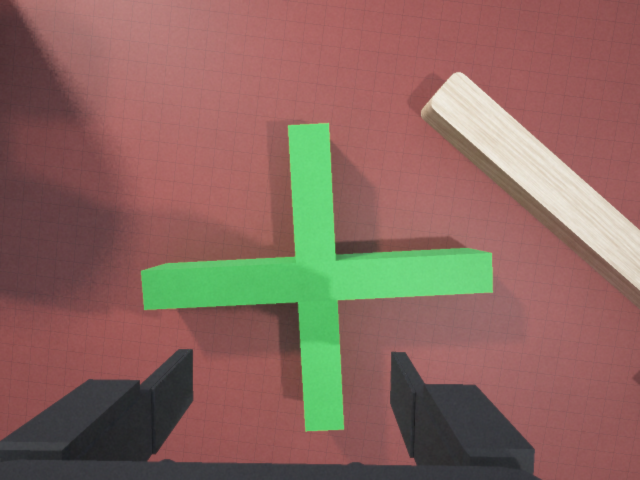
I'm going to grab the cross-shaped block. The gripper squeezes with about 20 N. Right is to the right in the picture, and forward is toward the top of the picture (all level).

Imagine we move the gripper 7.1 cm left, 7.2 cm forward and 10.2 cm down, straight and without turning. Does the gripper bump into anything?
Yes

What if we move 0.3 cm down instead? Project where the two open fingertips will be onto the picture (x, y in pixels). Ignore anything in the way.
(196, 371) and (388, 373)

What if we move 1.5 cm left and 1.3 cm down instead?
(167, 360) and (347, 363)

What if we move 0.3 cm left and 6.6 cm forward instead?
(179, 196) and (383, 198)

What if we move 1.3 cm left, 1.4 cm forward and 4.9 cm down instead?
(201, 304) and (346, 306)

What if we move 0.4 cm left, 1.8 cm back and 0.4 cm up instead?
(178, 426) and (379, 429)

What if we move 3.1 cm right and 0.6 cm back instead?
(277, 389) and (474, 392)

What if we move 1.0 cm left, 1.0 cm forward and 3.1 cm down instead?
(196, 324) and (356, 326)
